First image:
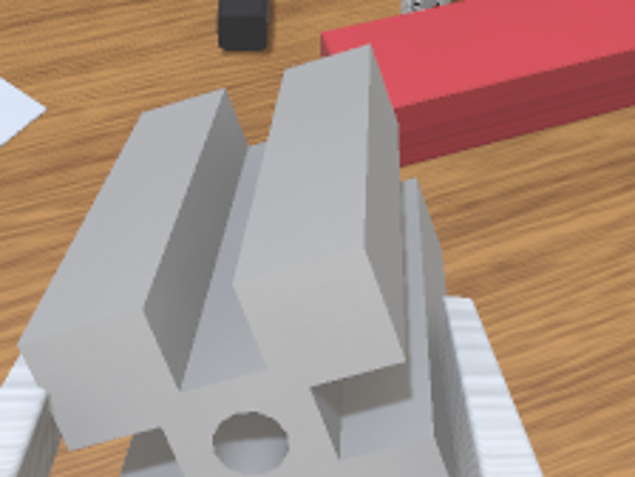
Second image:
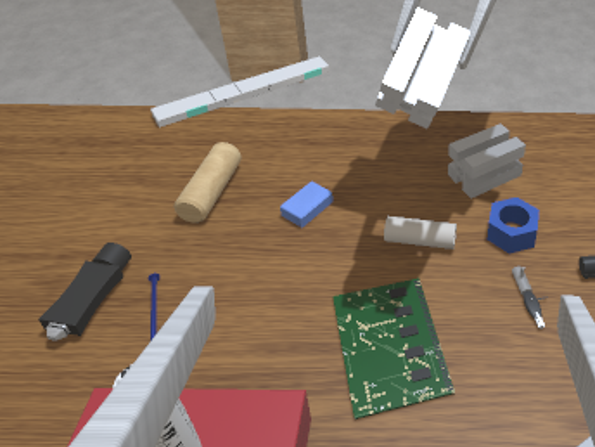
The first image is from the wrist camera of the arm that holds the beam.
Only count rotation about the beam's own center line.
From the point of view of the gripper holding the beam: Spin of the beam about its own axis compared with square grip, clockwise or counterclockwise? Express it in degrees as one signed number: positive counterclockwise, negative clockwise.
+21
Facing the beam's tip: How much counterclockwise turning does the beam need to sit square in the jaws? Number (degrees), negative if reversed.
+21
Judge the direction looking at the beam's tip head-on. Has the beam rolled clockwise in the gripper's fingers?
Yes
